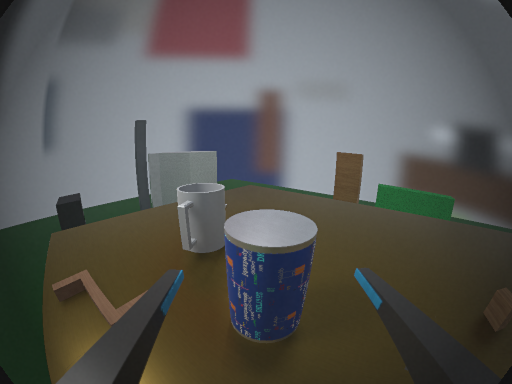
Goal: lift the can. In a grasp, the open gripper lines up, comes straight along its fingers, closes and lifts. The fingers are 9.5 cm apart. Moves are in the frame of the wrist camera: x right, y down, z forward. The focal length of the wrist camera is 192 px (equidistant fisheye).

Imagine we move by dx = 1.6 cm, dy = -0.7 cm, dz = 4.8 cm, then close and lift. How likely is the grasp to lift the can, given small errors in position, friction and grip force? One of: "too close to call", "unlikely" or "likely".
too close to call

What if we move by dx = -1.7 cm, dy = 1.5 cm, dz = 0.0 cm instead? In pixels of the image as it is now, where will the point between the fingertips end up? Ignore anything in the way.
(240, 302)

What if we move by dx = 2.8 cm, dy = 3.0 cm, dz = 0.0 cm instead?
(317, 319)

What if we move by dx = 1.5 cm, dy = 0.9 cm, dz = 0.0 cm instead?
(300, 291)

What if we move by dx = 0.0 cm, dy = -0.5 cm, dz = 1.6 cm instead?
(270, 259)

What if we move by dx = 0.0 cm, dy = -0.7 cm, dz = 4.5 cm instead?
(267, 243)

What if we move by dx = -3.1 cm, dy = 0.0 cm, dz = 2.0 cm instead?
(219, 263)

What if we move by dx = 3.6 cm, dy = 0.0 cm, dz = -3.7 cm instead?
(372, 307)

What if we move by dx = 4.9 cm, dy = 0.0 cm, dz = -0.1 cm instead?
(358, 271)
